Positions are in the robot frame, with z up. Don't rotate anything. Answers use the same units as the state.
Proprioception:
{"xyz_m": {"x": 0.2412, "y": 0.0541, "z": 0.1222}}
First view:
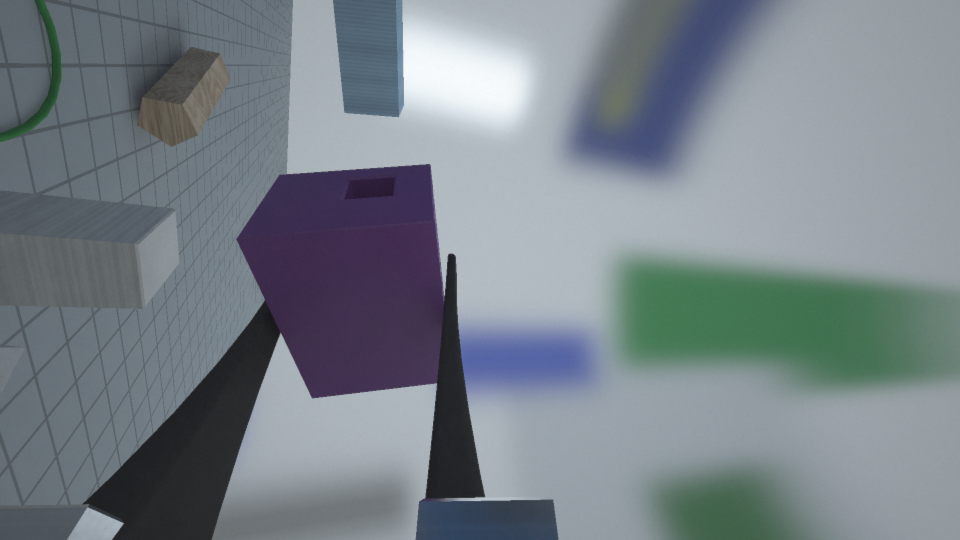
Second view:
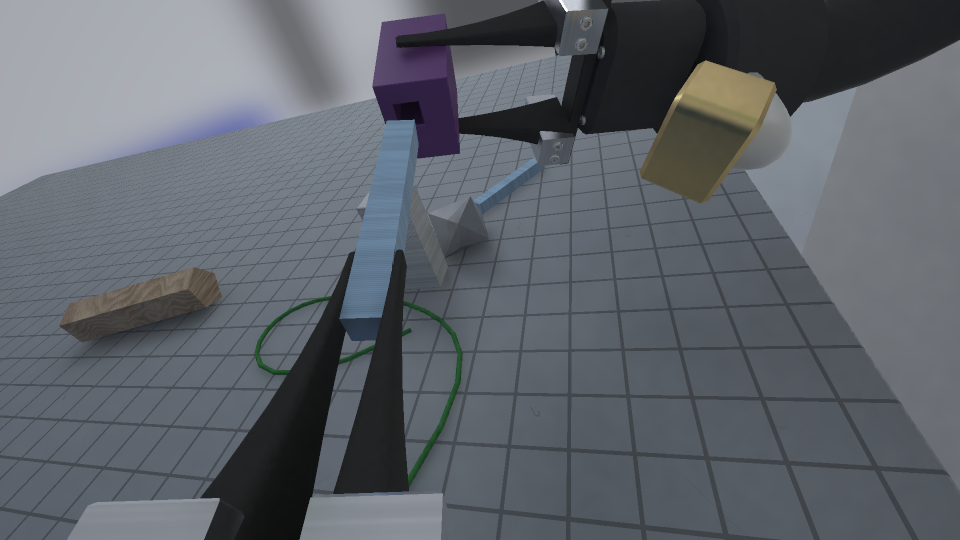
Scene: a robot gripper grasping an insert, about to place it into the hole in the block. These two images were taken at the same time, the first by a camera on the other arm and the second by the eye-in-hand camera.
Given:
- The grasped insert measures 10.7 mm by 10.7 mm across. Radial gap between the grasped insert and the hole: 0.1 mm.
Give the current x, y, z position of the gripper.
{"x": 0.2412, "y": 0.0541, "z": 0.1222}
